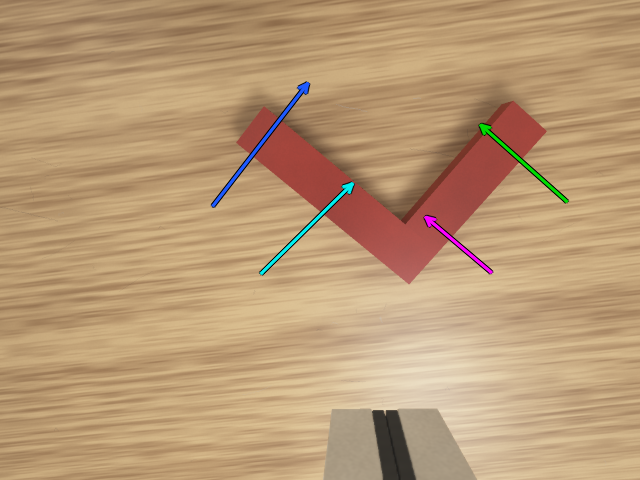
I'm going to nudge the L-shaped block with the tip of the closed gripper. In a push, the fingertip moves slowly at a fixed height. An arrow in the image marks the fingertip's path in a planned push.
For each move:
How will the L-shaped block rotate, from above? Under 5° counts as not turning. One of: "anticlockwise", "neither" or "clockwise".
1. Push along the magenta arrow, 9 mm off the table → neither
